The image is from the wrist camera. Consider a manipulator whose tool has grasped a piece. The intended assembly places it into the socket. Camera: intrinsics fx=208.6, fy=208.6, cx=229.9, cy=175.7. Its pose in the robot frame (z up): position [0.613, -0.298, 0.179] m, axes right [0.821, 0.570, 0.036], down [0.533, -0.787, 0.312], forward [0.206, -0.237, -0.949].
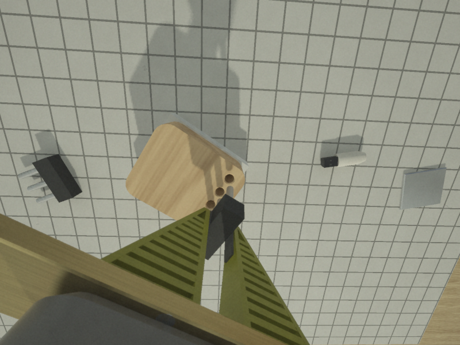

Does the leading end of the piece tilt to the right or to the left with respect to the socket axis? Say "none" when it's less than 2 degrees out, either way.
Right
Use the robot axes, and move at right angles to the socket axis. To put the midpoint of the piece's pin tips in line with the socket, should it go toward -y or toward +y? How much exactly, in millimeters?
3 mm +y
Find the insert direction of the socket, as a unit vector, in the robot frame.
[0.00, 0.00, -1.00]
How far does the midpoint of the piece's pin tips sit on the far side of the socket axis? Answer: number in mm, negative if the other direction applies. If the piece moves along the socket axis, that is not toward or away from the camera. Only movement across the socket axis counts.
4
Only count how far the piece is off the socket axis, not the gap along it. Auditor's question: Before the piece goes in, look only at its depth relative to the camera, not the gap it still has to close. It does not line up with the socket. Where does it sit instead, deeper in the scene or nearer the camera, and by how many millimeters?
Deeper in the scene, 4 mm
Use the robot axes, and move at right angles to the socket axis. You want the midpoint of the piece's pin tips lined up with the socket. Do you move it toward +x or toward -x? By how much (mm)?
3 mm -x
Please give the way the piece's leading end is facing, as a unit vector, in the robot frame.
[-0.01, 0.16, -0.99]
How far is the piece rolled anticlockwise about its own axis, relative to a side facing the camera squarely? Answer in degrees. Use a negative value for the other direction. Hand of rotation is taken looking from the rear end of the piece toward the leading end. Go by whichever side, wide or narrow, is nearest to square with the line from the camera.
-25
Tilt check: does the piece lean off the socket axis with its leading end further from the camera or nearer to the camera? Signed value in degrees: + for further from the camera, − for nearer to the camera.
-8
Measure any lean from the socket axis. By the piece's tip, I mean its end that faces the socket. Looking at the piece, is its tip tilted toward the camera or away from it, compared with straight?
toward
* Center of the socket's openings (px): (219, 192)
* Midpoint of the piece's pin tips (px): (220, 201)
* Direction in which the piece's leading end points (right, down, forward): [0.04, -0.44, 0.90]
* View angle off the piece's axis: 33 degrees
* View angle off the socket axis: 23 degrees
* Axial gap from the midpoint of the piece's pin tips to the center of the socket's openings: 6 mm
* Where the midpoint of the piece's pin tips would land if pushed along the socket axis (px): (220, 197)
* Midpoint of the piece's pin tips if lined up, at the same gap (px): (219, 195)
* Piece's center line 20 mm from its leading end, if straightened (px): (220, 215)
